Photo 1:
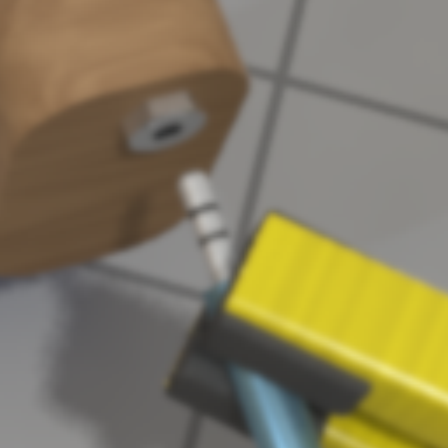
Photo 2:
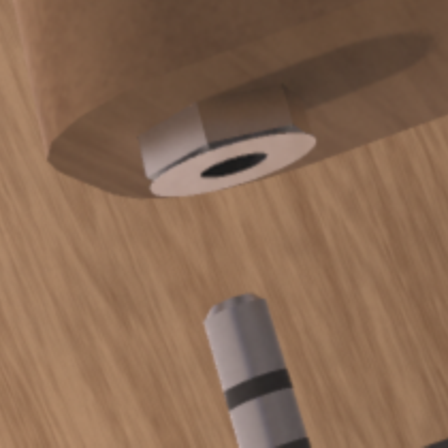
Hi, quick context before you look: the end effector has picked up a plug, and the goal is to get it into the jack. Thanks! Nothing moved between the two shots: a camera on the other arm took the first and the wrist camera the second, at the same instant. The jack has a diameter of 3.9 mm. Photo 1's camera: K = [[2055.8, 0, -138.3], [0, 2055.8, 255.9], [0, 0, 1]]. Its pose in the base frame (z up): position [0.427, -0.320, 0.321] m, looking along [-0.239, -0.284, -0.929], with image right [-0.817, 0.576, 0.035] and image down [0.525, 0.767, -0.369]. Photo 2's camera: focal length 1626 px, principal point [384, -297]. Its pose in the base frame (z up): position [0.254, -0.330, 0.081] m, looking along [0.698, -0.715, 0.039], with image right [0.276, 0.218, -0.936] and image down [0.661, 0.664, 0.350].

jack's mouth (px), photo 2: [234, 164]
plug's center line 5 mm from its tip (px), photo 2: [260, 396]
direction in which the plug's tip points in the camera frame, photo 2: [-0.33, -0.83, 0.45]

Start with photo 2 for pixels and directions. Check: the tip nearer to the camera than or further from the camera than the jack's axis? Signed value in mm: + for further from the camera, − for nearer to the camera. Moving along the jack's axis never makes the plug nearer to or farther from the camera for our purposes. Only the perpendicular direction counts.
0.4
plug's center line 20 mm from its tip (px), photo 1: [248, 334]
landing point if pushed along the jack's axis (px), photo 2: [200, 176]
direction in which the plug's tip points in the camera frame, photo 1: [-0.28, -0.91, 0.31]

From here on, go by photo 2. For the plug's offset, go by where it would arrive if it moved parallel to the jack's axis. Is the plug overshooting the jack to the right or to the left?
left

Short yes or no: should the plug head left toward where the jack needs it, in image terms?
No
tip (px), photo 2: [232, 301]
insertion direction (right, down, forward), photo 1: [-0.28, -0.90, 0.35]
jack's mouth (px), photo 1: [167, 131]
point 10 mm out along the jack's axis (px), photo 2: [282, 348]
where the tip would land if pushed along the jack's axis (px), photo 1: [170, 124]
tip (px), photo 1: [190, 176]
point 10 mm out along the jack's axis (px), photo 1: [195, 206]

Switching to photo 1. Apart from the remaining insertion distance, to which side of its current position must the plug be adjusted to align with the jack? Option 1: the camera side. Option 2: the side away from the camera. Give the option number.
2

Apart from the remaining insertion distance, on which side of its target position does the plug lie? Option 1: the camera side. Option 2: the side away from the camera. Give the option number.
1
